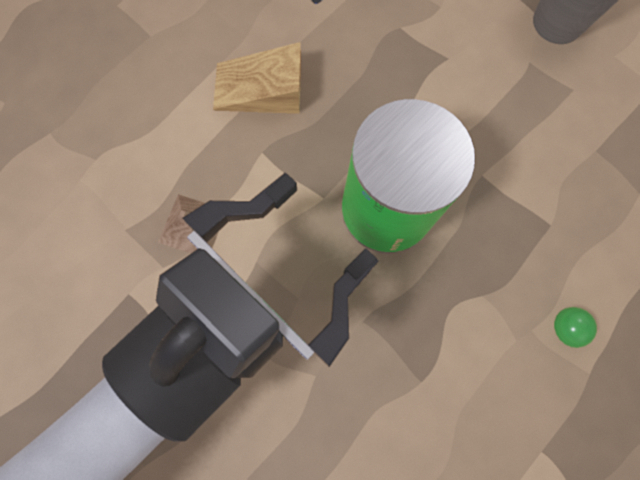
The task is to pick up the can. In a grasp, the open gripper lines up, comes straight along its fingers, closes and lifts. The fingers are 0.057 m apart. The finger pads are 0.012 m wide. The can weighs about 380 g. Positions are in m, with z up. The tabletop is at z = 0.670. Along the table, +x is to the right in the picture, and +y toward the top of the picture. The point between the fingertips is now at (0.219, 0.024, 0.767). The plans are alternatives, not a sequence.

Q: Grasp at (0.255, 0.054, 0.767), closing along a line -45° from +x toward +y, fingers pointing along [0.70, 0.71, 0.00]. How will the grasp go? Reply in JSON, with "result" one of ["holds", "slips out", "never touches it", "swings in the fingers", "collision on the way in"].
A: {"result": "collision on the way in"}

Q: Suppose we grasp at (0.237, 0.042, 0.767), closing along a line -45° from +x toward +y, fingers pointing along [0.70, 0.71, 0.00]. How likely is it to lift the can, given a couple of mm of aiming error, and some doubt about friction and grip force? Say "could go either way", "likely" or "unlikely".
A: unlikely

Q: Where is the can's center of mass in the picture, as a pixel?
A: (398, 185)
